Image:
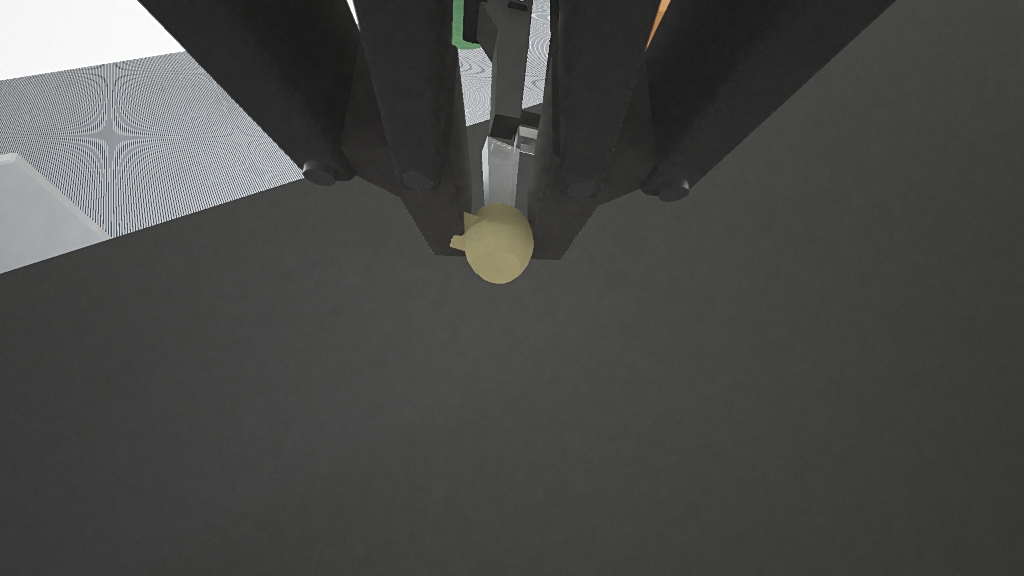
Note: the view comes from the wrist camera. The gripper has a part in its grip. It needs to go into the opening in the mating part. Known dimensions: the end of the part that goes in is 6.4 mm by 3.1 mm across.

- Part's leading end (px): (500, 143)
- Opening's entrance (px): (530, 148)
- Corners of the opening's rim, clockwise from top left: (522, 140), (541, 145), (538, 155), (519, 151)
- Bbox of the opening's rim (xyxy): [519, 140, 541, 155]
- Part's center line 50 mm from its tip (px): (499, 219)
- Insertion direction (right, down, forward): [0.00, -0.75, 0.66]
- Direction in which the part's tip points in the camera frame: [-0.01, -0.68, 0.73]
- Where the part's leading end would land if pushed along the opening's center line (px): (501, 142)
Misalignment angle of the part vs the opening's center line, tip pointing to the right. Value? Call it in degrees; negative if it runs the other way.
-1
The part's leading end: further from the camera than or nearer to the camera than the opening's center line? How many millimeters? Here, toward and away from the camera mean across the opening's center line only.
Nearer, 2.4 mm
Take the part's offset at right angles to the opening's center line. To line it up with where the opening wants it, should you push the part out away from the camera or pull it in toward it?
Push out
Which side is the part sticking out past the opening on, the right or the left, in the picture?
left
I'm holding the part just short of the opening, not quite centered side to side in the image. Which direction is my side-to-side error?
Leftward.
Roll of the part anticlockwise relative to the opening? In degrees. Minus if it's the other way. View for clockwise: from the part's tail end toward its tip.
-9
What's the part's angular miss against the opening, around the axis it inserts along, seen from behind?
9 degrees clockwise
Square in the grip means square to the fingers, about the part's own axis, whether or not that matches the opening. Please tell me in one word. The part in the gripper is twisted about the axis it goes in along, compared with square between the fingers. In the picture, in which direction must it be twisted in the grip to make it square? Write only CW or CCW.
CCW
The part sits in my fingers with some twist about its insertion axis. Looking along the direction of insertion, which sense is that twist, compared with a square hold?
Clockwise
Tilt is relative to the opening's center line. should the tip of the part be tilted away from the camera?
no
